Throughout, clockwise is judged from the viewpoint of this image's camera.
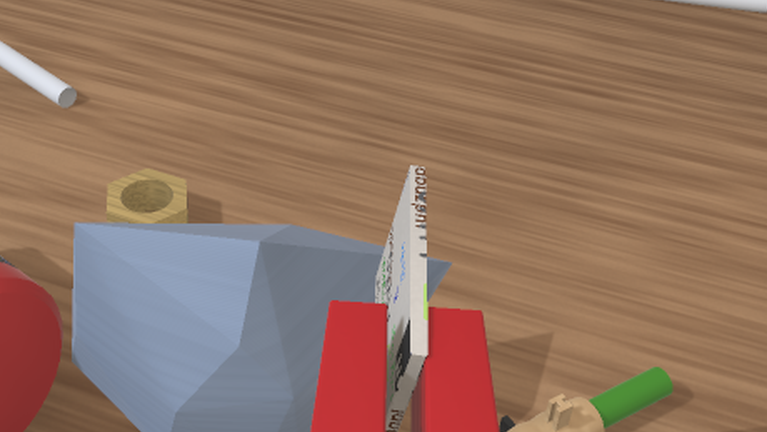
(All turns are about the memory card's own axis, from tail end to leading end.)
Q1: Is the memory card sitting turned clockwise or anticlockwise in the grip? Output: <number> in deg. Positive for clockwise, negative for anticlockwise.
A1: 8
